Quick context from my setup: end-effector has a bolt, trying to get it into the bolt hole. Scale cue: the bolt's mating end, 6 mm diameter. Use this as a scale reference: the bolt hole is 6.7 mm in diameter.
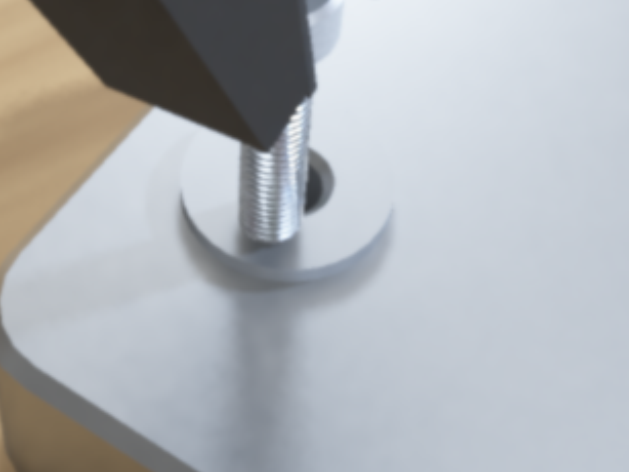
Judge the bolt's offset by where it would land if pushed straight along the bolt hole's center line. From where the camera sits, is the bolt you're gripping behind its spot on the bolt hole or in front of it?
In front
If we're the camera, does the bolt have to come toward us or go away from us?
away from us
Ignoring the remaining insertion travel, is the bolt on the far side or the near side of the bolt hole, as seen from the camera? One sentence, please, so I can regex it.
It is on the near side.
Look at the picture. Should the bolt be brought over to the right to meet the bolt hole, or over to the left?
right
